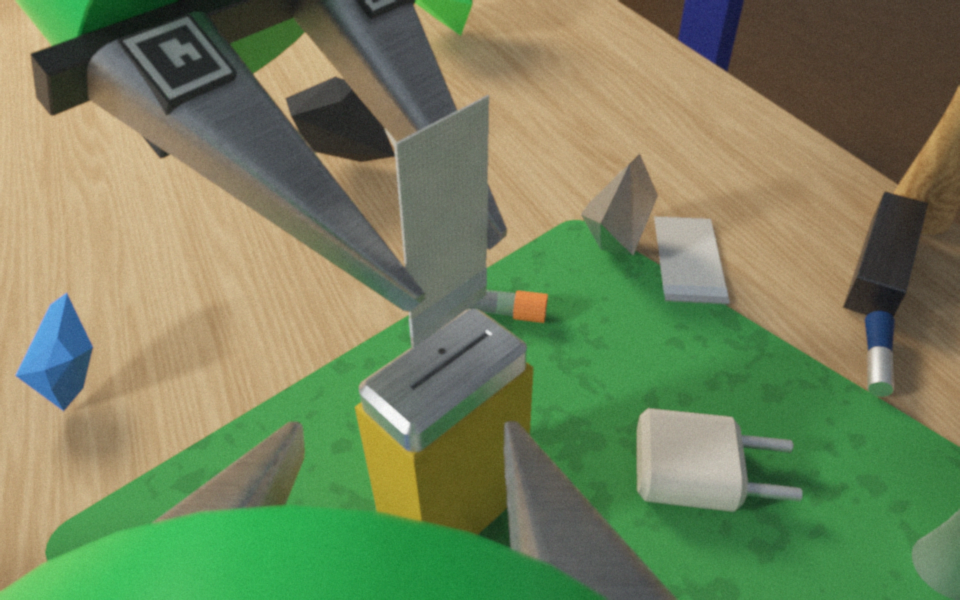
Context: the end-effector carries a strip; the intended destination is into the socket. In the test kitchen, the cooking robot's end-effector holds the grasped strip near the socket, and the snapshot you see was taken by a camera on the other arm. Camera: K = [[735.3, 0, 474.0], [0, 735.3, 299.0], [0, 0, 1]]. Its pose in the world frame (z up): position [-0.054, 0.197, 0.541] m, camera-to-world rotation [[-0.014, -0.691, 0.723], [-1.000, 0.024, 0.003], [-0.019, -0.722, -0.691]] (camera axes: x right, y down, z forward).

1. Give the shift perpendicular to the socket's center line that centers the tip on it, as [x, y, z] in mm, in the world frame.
[-4.8, 0.1, 0.0]
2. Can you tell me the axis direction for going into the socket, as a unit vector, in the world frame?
[0.00, 0.00, -1.00]
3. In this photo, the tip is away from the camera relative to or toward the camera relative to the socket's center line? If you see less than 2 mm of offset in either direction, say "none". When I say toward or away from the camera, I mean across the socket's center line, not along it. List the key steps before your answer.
Tip at (450, 320), socket at (451, 359)
Gap along the axis ≈ 9.9 mm
Pushed straight in, it lands at (451, 345)
Its miss has a component of 13.3 px away from the camera
Scale that way ≈ 2.76 px/mm
Offset = 13.3 / 2.76 = 4.8 mm
=> Away
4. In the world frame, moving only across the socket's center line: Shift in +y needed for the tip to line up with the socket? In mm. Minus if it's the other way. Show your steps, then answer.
Move right ≈ -0.3 mm, along [0.05, -1.00, 0.00]
Move away from the camera ≈ -4.8 mm, along [1.00, 0.05, 0.00]
y: -0.3 × -1.0 + -4.8 × 0.05 = 0.1 mm
=> +0.1
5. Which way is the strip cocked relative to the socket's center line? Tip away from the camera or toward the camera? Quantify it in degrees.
0°
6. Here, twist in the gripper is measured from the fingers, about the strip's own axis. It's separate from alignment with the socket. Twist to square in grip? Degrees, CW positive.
-3°
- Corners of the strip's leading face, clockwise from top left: (412, 346), (483, 294), (485, 295), (414, 347)
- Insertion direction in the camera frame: [0.02, 0.72, 0.69]
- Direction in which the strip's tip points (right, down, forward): [0.00, 0.72, 0.69]
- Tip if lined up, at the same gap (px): (449, 333)
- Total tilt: 1°
